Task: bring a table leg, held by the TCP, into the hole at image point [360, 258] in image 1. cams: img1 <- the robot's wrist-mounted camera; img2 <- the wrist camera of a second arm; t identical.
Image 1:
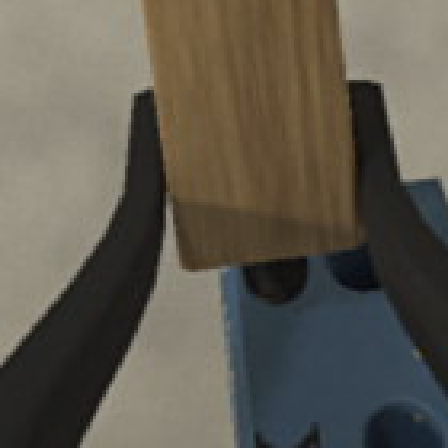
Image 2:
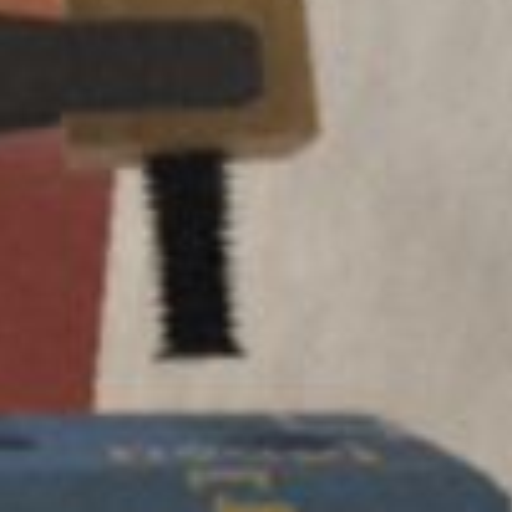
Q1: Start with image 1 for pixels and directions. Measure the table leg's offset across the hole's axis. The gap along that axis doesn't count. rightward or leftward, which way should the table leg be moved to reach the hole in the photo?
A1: rightward
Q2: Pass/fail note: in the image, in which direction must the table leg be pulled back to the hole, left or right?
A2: Right
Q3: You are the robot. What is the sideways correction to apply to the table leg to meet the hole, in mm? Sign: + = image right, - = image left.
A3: +12.8 mm
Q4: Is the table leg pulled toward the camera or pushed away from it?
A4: pulled
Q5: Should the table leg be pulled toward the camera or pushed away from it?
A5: pushed
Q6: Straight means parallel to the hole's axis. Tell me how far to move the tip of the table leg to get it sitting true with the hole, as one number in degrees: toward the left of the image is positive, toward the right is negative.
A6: 4°
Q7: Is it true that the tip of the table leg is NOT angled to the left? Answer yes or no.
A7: yes
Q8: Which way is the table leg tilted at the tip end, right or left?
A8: Right
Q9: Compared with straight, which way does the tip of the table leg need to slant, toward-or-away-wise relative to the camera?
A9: Toward the camera
